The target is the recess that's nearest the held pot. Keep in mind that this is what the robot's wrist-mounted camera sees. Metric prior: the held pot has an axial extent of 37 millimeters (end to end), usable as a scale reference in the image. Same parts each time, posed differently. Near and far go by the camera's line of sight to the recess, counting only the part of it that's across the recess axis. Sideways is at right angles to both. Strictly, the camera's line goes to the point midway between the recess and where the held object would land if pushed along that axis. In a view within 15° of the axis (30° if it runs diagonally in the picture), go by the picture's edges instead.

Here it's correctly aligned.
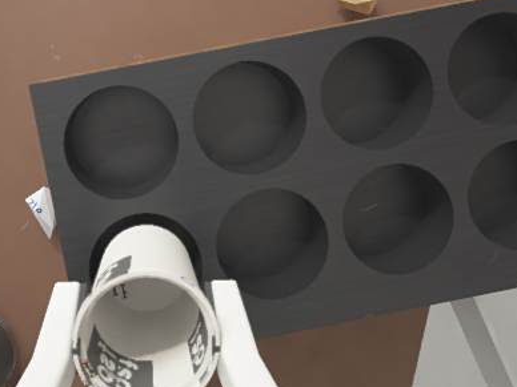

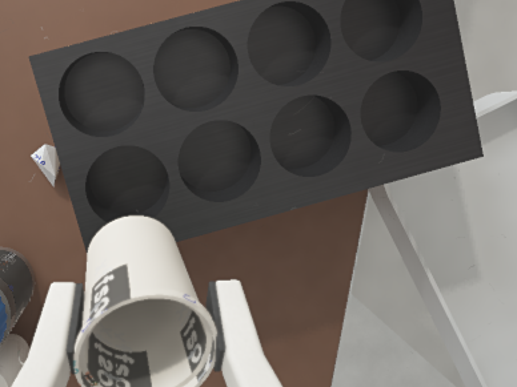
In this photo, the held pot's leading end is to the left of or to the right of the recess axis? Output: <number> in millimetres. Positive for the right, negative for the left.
2.5
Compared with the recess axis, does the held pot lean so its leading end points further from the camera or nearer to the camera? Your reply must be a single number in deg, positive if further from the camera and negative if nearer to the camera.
-10.1
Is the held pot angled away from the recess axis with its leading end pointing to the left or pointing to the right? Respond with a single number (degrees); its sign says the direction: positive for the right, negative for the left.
-6.2
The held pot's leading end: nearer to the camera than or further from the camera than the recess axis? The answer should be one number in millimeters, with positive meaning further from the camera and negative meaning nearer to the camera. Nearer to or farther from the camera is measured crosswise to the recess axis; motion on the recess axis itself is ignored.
7.7
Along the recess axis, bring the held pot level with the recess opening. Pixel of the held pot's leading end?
(132, 203)

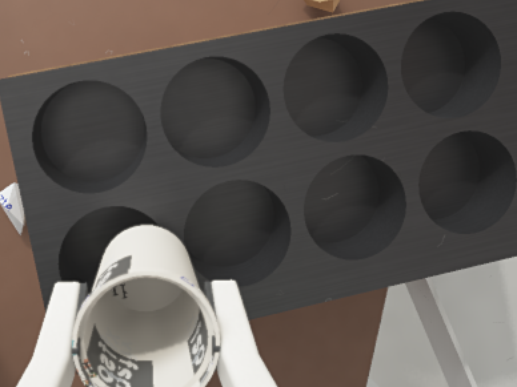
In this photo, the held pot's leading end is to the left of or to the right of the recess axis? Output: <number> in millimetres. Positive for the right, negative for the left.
9.9
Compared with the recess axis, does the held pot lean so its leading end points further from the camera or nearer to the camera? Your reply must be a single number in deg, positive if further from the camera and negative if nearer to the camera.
0.8
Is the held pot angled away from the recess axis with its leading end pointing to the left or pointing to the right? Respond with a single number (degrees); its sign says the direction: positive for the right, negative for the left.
3.5
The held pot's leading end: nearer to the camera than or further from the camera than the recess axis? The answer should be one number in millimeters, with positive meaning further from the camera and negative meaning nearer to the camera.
2.1
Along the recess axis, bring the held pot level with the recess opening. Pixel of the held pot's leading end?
(145, 264)

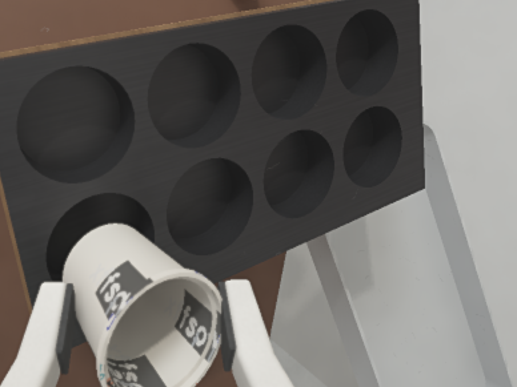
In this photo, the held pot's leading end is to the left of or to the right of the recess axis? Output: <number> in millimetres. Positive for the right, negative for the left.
-2.2
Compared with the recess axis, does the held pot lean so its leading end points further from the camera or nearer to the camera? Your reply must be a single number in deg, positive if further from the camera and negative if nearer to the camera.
-2.8
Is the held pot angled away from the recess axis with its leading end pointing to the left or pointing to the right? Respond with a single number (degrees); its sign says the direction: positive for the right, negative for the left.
-4.9
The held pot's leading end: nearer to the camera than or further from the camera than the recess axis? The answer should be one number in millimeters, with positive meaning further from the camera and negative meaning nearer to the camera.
3.7
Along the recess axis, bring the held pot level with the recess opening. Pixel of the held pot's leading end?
(102, 259)

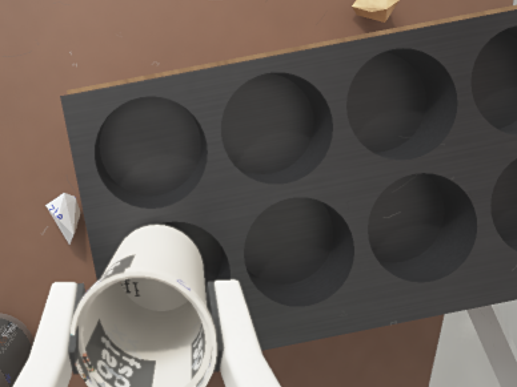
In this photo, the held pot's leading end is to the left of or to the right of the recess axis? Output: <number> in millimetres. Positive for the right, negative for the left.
-5.1
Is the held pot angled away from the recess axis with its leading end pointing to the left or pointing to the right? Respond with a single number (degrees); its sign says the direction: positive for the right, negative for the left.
7.8
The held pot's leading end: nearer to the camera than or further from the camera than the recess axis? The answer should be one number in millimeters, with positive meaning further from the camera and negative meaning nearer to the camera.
-4.4
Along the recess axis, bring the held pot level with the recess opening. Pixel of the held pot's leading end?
(158, 265)

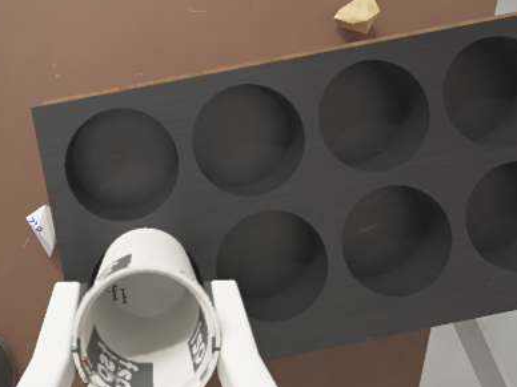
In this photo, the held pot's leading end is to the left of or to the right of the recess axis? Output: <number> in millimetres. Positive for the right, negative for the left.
0.0
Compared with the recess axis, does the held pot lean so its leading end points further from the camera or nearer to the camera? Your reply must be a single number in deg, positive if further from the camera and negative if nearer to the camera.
2.0
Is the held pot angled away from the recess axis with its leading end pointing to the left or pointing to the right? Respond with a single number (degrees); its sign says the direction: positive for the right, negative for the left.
0.0
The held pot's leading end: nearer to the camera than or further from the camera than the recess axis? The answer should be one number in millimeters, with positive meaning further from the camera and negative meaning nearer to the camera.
-6.2
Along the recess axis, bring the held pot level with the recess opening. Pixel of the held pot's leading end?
(146, 272)
